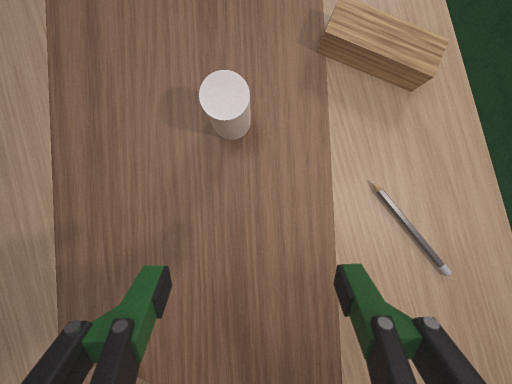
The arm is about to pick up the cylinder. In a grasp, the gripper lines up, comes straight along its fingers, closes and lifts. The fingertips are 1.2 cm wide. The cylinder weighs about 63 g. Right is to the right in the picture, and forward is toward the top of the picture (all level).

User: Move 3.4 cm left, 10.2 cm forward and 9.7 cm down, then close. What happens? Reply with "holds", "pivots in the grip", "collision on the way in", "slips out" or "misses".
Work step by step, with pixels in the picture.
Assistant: Open fingertips: [164, 110] and [254, 110]
Their height above the table: 4.7 cm
Way in: clear.
The fingers overlap it by 2.6 cm from their tips.
Width at the pads: 3.5 cm
Once gripped, the pads press on it head-on.
Weight: about 63 g
Center of mass: [228, 110]
The pads can hold that.
Answer: holds
